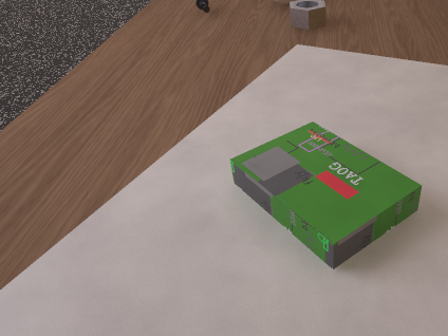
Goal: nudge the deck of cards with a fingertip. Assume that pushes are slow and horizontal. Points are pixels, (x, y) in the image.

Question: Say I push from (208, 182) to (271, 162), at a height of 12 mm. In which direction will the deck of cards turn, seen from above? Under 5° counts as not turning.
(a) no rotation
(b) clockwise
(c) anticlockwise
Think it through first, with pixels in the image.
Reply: In the image, it goes mostly right.
The center of mass is at (321, 184). Projected to the push's height, it's at (321, 179).
The push's line passes above the center of mass.
Pushing right, above the center of mass, turns it clockwise.
Answer: b
